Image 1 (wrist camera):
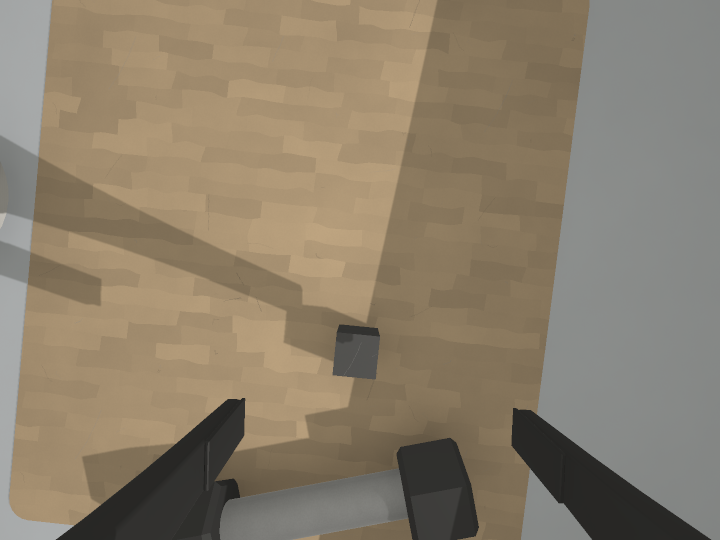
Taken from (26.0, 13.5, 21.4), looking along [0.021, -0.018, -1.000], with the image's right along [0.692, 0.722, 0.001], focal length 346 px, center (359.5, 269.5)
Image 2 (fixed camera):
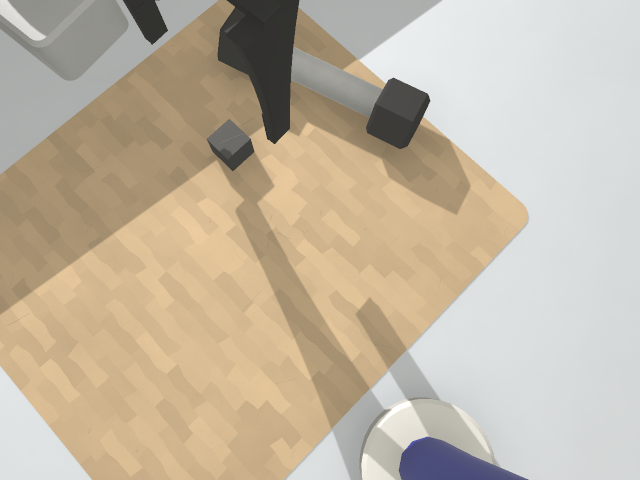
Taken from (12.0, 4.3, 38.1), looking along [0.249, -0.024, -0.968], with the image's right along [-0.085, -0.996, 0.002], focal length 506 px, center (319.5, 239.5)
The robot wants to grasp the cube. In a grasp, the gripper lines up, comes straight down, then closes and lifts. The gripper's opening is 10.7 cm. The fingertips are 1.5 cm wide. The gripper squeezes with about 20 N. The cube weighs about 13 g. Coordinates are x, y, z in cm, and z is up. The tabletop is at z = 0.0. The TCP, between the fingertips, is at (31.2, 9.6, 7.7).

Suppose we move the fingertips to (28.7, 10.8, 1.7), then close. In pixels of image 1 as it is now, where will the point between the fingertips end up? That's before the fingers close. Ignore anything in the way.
(358, 326)

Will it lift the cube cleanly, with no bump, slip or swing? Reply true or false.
true

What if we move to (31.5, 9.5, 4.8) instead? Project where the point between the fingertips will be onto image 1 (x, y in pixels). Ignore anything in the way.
(378, 399)
